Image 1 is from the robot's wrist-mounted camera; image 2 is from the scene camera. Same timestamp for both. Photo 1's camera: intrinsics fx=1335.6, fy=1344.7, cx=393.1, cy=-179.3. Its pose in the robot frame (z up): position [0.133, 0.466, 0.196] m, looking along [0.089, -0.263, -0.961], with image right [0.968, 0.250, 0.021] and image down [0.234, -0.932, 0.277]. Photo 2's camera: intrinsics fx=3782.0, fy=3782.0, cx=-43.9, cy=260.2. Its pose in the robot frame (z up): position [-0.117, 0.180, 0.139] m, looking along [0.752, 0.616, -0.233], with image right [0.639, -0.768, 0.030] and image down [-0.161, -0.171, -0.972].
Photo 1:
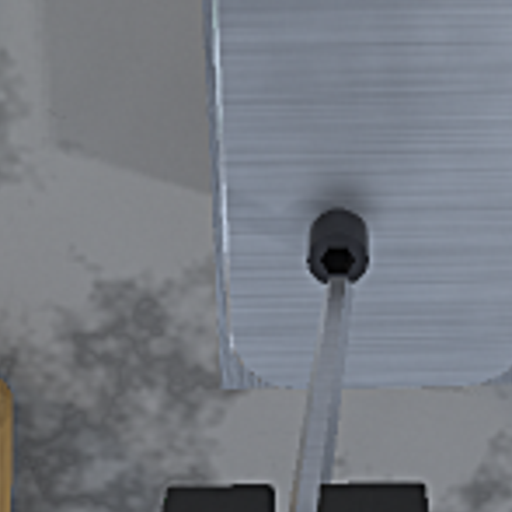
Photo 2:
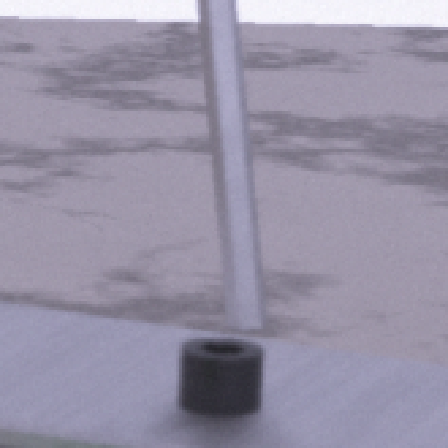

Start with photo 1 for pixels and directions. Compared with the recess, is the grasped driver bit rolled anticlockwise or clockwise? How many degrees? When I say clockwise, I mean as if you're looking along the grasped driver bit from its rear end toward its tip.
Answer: Hard to tell from this view: probably between 7° clockwise and 21° anticlockwise. I'd look again from closer, or from another side.

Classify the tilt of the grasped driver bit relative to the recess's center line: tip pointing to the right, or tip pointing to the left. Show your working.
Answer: Tip at (339, 287)
30 mm back along its center line: (318, 436)
If it were straight, that would be at (333, 470)
The difference has a component of 16.2 px to the left
At about 9.97 px/mm, that's 16.2 / 9.97 = 1.6 mm
Its rear end leans asin(1.6 / 30) = 3° that way, so its tip points to the right
So: Right

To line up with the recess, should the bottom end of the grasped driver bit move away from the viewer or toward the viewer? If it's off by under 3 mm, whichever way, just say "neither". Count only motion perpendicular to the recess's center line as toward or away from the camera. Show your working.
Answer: Photo 1: tip at (339, 287), recess at (337, 260)
Photo 2: tip at (248, 327), recess at (222, 348)
Let g be the gap along the axis, d the offset away from photo 1's camera, and s the offset to the right in photo 1
s ≈ 0.3 mm
In photo 1 it looks 3.1 mm out along the axis: 0.56 g + 0.83 d = 3.1
In photo 2 it looks 2.0 mm out along the axis: 0.97 g - 0.1 d + 0.23 s = 2.0
Solving: g = 2.2 mm, d = 2.2 mm
So: neither

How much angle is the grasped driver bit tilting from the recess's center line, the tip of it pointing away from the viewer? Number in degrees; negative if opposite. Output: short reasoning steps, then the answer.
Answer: If it were straight, the grasped driver bit would be seen about 35° from end-on
It's seen about 28° from end-on
Its rear end leans 35 - 28 = 7° toward the viewer, so its tip points away from the viewer
So: 7

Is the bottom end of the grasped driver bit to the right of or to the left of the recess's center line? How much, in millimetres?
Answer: Right, 0.3 mm
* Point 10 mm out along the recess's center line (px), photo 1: (336, 311)
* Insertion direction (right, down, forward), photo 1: [-0.02, -0.28, 0.96]
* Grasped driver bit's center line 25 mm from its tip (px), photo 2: (221, 53)
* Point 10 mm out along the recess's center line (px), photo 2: (227, 240)
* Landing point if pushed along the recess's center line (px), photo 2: (246, 351)
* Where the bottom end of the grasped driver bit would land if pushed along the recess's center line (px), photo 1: (339, 276)

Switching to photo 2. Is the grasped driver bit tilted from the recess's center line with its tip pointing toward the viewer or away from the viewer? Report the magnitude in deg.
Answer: 0°
